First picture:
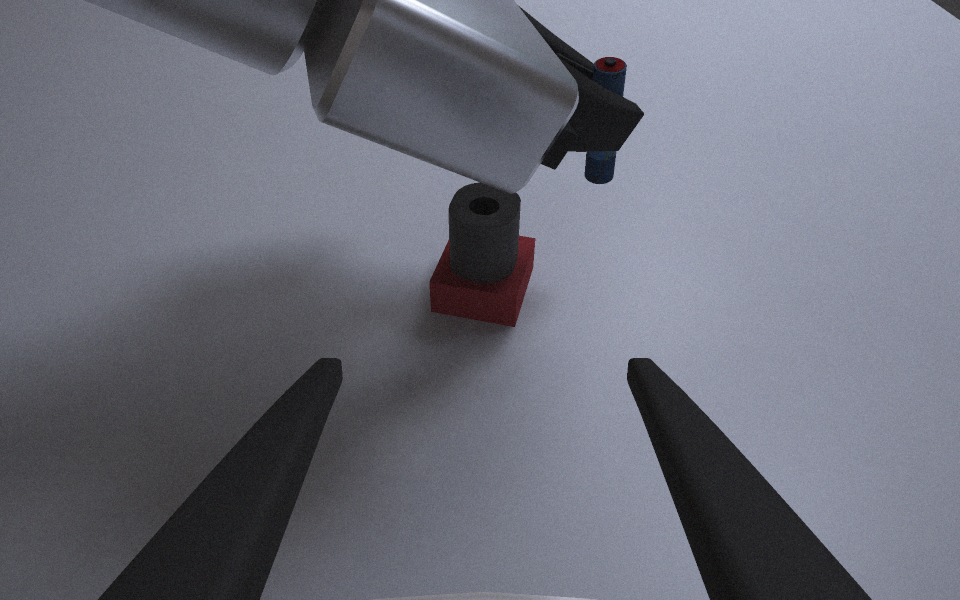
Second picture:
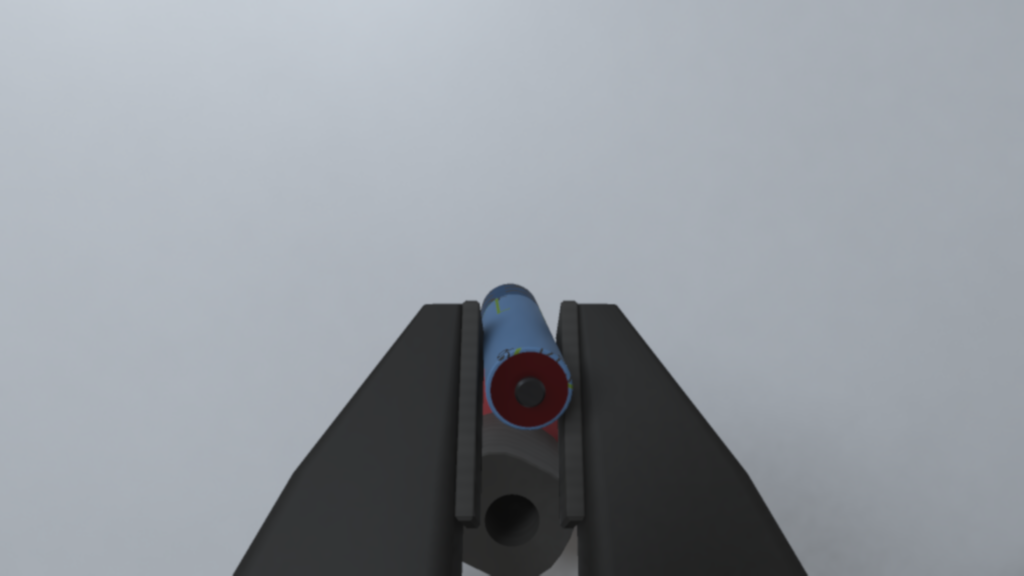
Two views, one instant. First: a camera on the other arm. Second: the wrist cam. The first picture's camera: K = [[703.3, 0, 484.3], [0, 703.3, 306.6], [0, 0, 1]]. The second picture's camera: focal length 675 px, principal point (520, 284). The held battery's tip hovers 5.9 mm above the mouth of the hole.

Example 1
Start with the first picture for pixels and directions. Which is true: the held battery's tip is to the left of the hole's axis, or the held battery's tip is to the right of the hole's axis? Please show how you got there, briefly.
Tip at (598, 176), hole at (484, 206)
Gap along the axis ≈ 5.9 mm
Pushed straight in, it lands at (596, 189)
Its miss has a component of 110.9 px to the right
Scale that way ≈ 2.74 px/mm
Offset = 110.9 / 2.74 = 40.5 mm
Final answer: right

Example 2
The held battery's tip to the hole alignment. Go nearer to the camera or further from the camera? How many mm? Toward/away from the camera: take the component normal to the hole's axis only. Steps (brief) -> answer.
The first picture: tip at (598, 176), hole at (484, 206)
The second picture: tip at (509, 311), hole at (512, 520)
Let g be the gap along the axis, d the offset away from the first picture's camera, and s the offset to the right in the first picture
s ≈ 40.4 mm
In the first picture it looks 11.3 mm out along the axis: 0.81 g + 0.58 d - 0.06 s = 11.3
In the second picture it looks 0.1 mm across the axis (right is positive): -0.94 d + 0.35 s = 0.1
Solving: g = 6.2 mm, d = 14.9 mm
Final answer: 14.9 mm nearer

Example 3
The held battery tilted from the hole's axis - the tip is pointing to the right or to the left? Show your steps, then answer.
Tip at (598, 176)
30 mm back along its center line: (606, 103)
If it were straight, that would be at (609, 100)
The difference has a component of 3.6 px to the left
At about 3.01 px/mm, that's 3.6 / 3.01 = 1.2 mm
Its rear end leans asin(1.2 / 30) = 2° that way, so its tip points to the right
Final answer: right

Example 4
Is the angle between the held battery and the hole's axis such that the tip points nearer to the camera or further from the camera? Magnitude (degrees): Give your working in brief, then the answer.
If it were straight, the held battery would be seen about 57° from end-on
It's seen about 53° from end-on
Its rear end leans 57 - 53 = 4° nearer to the camera, so its tip points further from the camera
Final answer: 4° further
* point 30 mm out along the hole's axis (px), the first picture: (485, 131)
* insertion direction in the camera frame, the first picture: [-0.01, 0.72, 0.69]
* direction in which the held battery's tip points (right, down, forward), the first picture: [0.04, 0.67, 0.74]
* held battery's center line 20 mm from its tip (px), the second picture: (516, 338)
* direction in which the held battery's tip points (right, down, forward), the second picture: [-0.07, -0.17, 0.98]
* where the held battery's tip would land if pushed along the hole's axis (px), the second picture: (509, 306)

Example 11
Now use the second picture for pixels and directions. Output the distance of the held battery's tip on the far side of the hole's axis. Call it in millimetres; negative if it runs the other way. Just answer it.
-43.2
